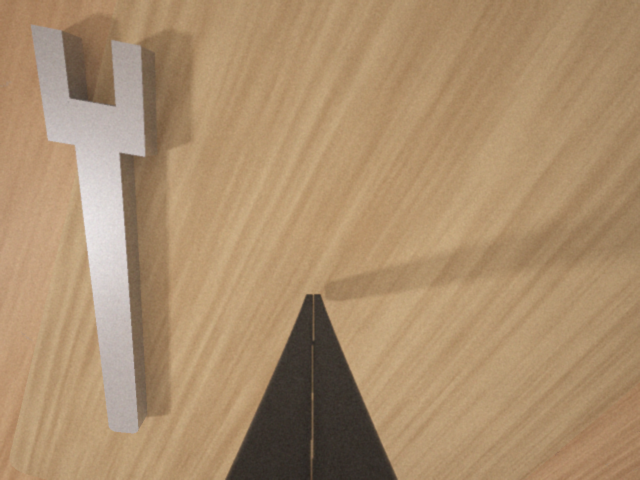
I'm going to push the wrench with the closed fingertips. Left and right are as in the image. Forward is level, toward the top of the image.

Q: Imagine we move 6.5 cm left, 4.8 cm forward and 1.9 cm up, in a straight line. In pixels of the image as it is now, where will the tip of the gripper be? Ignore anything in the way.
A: (73, 192)

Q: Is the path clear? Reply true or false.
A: true
